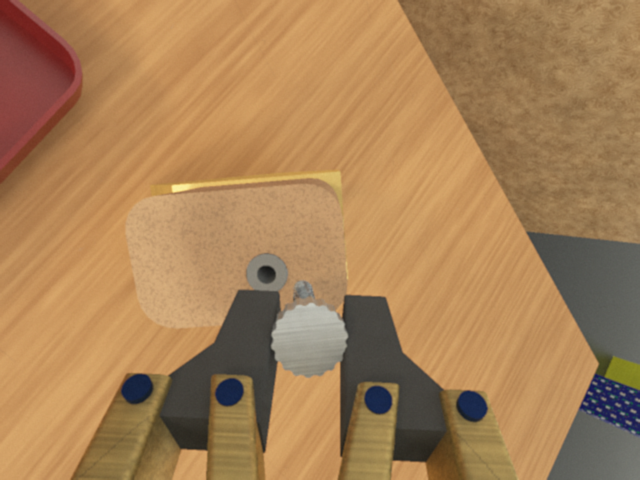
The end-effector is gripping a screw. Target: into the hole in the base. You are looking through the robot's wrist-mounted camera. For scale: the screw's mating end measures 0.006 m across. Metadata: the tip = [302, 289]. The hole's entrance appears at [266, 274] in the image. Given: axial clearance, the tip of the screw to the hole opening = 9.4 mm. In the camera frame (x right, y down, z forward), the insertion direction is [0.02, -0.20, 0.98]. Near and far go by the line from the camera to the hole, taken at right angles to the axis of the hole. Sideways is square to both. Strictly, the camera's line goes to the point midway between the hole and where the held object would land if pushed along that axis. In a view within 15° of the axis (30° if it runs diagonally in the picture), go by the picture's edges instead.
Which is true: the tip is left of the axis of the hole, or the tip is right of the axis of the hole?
right
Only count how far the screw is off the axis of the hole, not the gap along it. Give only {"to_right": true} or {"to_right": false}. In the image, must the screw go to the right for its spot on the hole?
{"to_right": false}
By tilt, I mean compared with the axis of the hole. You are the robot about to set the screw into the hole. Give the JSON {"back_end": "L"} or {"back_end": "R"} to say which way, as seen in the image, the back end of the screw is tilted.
{"back_end": "R"}
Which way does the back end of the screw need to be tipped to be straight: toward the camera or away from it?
The back end needs to be tipped away from the camera.
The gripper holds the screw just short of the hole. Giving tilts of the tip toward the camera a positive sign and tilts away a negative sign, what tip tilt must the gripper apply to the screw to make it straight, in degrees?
+8°
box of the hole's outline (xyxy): [256, 265, 276, 283]
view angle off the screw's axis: 13 deg
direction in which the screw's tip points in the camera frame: [-0.08, -0.08, 0.99]
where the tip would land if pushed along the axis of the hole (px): [304, 279]
